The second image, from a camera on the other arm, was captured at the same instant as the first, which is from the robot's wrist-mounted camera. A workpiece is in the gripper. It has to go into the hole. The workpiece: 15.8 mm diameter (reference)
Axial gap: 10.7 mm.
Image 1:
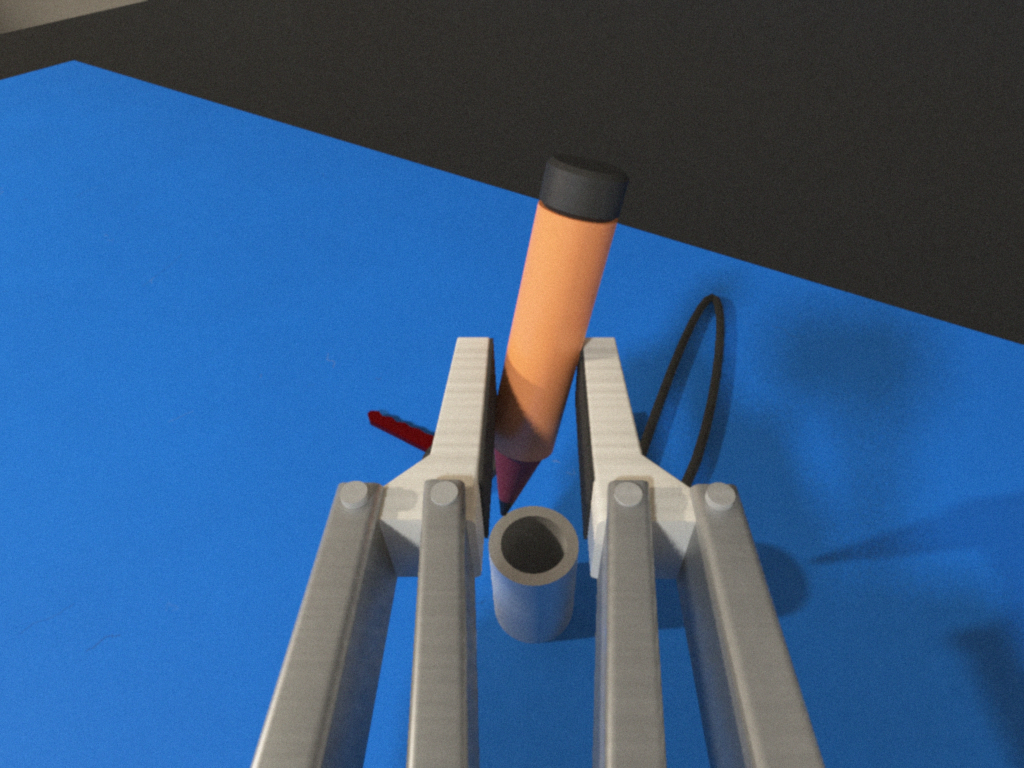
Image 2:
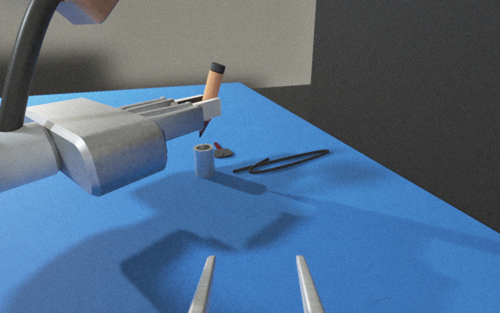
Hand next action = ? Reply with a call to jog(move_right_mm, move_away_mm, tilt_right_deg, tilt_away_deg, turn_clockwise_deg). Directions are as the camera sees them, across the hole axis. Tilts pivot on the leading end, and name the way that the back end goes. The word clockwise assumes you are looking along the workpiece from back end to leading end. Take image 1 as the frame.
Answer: jog(7.7, -2.5, -13, -14, 0)
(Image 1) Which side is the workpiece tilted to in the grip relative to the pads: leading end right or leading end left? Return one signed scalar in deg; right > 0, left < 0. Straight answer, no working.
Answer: -12
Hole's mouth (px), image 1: (533, 543)
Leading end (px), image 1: (503, 513)
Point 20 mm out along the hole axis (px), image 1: (533, 499)
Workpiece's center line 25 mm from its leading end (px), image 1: (522, 435)
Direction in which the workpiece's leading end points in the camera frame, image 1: [-0.20, 0.85, 0.49]
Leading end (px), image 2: (199, 137)
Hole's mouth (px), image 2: (203, 147)
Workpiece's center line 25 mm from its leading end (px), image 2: (204, 117)
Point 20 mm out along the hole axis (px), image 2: (202, 131)
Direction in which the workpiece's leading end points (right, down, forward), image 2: [-0.30, 0.89, 0.34]
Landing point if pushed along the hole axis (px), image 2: (200, 145)
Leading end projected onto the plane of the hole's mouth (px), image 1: (504, 536)
